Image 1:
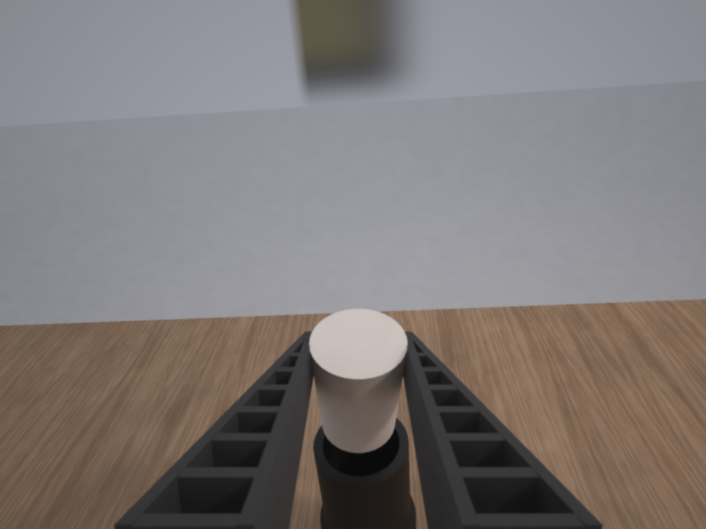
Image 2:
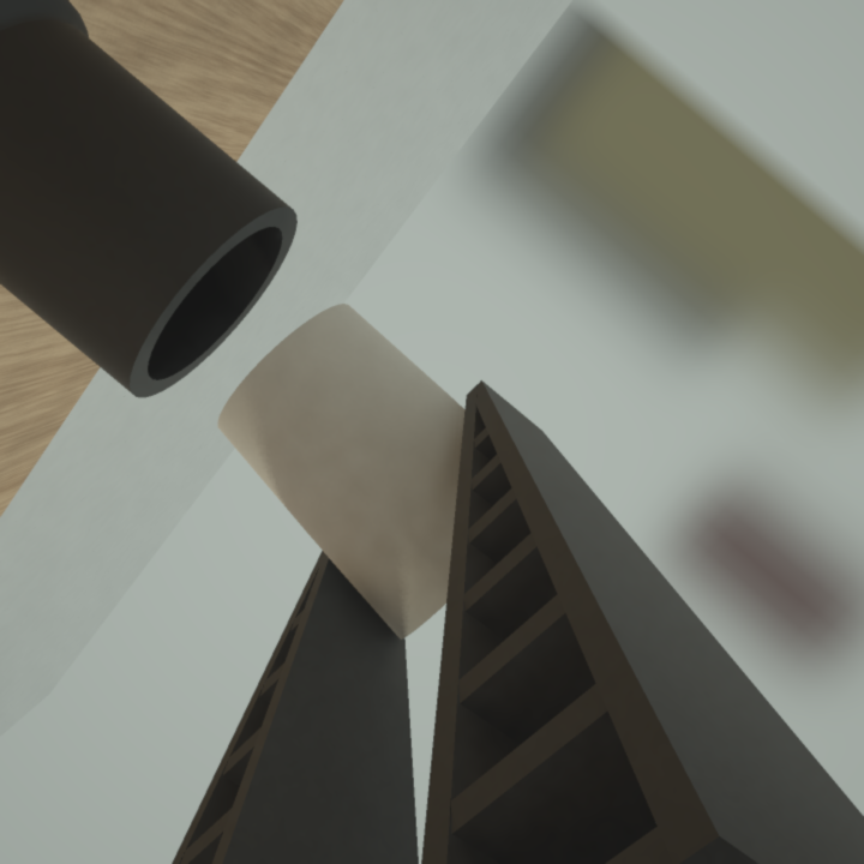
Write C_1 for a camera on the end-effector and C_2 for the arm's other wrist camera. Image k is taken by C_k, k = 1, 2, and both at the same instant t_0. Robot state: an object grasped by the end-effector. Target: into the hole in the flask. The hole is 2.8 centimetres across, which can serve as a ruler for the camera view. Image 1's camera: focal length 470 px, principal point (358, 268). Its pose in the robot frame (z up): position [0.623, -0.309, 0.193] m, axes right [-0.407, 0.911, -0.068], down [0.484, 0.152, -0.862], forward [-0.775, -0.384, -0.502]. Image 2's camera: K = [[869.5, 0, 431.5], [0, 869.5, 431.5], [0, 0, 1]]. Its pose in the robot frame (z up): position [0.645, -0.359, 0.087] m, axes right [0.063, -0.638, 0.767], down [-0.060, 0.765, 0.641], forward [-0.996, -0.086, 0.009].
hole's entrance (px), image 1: (360, 442)
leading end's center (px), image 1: (358, 419)
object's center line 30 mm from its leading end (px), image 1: (358, 359)
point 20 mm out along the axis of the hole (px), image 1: (357, 402)
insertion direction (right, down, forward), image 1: [0.07, 0.86, 0.50]
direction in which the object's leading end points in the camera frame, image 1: [0.00, 0.81, 0.59]
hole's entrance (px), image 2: (217, 304)
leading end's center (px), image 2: (286, 368)
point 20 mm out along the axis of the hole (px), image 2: (325, 395)
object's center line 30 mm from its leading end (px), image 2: (435, 521)
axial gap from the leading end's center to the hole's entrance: 13.6 mm
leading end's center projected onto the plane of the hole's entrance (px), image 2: (212, 306)
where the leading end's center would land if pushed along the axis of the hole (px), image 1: (360, 446)
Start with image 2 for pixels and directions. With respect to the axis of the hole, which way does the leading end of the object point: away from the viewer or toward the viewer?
away
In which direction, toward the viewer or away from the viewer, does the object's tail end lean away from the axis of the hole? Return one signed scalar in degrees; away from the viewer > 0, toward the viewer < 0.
-4.1
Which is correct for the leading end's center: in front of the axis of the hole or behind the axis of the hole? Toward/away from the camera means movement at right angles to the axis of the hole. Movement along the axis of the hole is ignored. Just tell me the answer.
in front
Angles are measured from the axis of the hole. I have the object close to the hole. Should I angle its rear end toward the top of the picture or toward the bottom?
Top
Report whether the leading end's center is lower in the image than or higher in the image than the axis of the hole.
lower
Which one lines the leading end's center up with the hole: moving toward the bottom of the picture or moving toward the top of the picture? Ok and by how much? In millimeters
up, 0.7 mm
